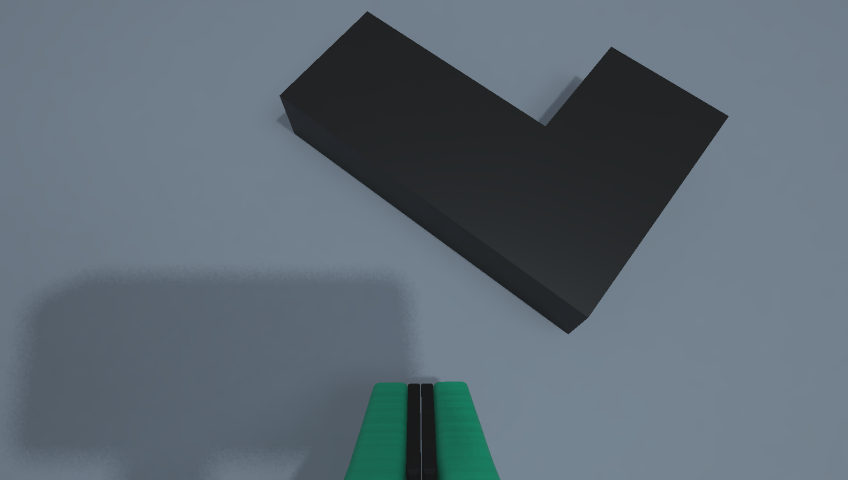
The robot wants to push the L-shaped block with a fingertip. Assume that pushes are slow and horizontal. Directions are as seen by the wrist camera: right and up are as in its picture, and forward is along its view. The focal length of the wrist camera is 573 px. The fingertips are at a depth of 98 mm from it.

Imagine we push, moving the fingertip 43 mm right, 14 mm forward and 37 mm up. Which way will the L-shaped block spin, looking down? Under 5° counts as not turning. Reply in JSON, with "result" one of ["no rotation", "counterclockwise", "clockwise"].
{"result": "counterclockwise"}
